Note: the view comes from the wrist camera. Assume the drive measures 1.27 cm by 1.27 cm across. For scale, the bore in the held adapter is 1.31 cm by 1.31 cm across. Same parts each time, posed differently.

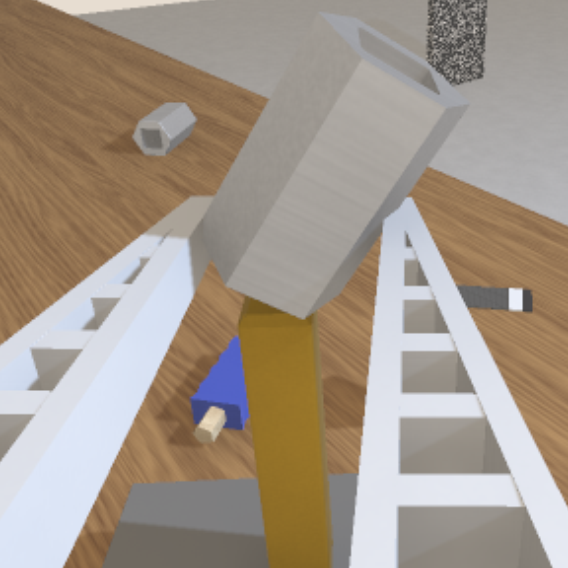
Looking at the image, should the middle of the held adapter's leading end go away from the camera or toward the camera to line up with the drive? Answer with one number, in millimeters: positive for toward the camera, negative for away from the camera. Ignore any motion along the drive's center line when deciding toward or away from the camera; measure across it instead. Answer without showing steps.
-3.5

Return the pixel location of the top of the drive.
[277, 298]

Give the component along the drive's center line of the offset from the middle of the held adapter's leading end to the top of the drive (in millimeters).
9.1

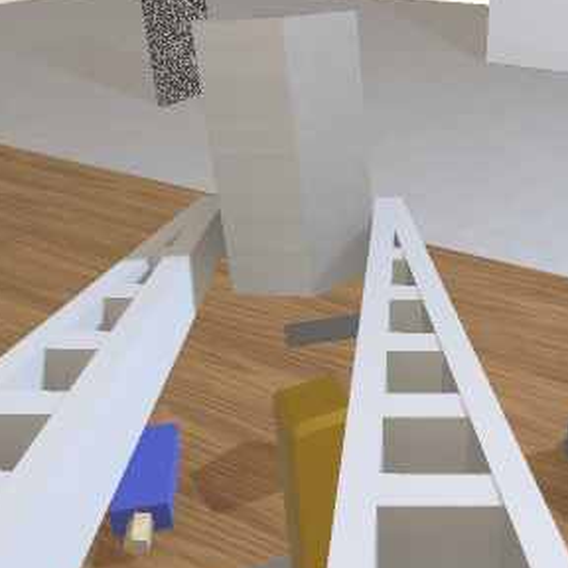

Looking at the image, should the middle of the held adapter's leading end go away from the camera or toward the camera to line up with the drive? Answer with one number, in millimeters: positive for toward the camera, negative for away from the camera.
2.7

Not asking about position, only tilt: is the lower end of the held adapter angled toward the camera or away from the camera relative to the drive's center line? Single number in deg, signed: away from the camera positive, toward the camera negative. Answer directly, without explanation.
-9

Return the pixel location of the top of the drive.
[314, 398]

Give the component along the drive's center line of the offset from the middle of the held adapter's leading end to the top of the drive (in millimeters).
25.5

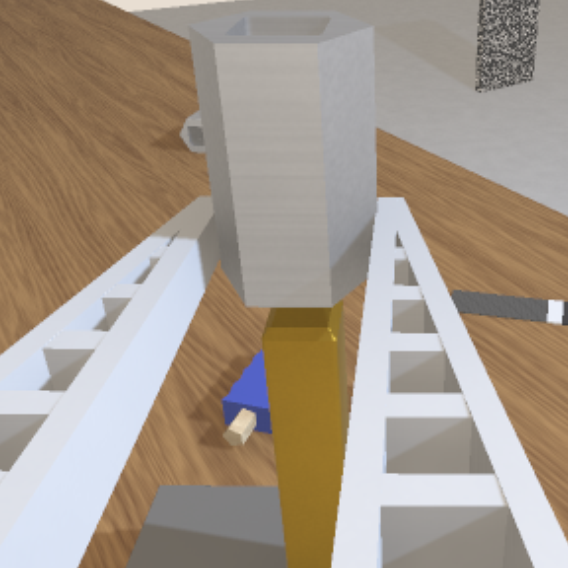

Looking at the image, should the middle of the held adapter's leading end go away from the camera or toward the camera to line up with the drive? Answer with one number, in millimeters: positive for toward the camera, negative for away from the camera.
0.0

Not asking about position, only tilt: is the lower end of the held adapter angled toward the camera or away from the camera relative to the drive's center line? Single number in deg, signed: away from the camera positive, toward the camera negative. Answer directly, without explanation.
0

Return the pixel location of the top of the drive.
[303, 311]

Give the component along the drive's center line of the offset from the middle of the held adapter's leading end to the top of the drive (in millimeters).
8.2

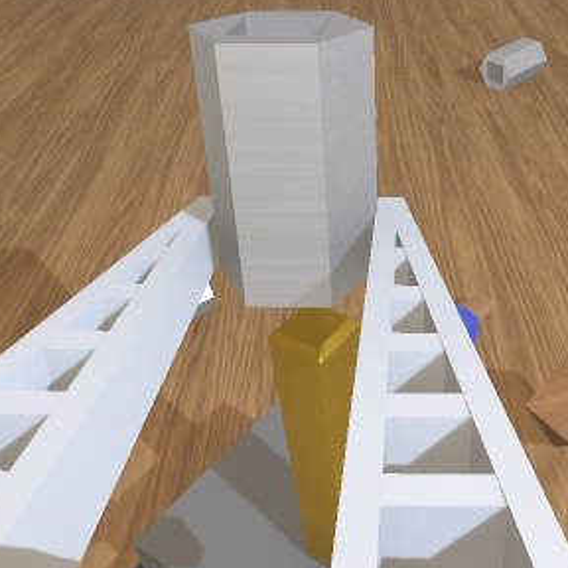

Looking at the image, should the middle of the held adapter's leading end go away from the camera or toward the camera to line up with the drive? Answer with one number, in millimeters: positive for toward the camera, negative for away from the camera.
-3.2

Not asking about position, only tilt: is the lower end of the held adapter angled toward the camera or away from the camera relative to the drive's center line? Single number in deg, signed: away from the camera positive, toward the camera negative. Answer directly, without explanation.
-6

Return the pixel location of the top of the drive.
[313, 323]

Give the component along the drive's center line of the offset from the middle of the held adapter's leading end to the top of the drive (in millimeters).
14.8

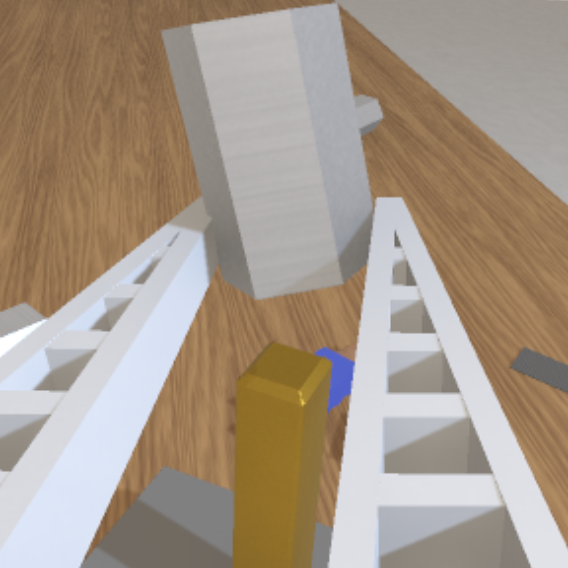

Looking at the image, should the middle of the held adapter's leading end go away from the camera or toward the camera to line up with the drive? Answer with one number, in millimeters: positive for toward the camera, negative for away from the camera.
3.9

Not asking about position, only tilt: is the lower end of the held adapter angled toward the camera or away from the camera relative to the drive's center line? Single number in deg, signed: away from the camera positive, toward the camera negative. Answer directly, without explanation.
-12

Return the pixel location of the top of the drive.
[286, 364]

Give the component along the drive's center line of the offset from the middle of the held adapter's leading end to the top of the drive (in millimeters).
17.5
